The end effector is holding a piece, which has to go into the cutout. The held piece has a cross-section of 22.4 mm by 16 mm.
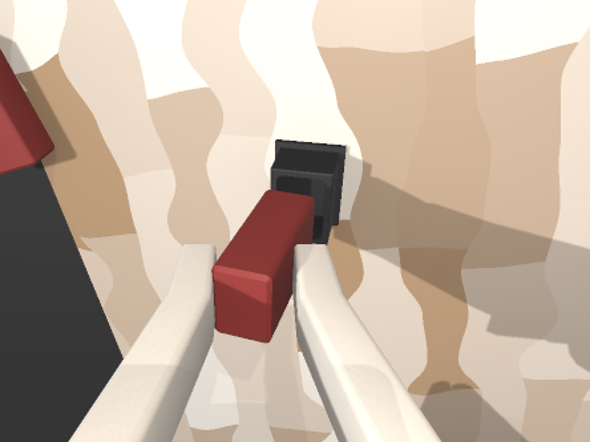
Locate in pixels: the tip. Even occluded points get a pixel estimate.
(289, 222)
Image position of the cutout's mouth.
(299, 208)
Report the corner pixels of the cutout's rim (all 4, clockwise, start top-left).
(276, 175), (326, 180), (321, 240), (275, 234)
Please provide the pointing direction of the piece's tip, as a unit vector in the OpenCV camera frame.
[0.33, -0.56, 0.76]
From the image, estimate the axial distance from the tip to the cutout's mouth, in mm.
10.5
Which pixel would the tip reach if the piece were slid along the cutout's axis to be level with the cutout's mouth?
(295, 206)
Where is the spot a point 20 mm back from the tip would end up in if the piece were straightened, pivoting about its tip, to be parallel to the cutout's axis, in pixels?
(276, 258)
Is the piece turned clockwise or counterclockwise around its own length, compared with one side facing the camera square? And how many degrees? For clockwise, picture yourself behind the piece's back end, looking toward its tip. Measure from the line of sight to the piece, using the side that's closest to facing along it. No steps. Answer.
23.3° counterclockwise
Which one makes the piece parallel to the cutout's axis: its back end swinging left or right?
right
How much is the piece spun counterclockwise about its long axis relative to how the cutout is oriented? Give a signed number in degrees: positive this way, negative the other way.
-0.2
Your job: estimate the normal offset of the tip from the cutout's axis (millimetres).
1.6
